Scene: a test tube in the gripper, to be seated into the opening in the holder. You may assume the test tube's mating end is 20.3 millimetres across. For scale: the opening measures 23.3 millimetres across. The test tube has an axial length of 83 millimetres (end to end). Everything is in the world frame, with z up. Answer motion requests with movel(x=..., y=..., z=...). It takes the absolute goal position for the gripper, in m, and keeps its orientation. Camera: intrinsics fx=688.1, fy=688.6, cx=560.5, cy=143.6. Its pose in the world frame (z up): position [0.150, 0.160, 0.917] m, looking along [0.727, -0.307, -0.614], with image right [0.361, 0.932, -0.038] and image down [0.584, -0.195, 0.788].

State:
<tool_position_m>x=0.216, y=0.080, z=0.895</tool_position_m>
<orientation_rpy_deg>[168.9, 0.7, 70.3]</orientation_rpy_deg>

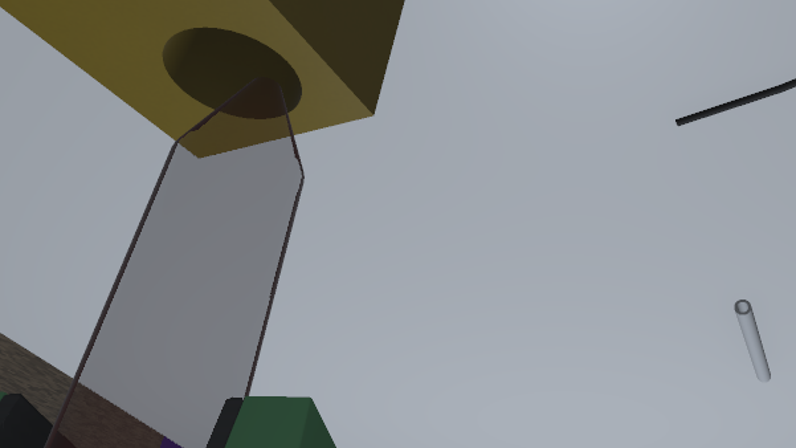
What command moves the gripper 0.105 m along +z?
movel(x=0.216, y=0.080, z=1.000)
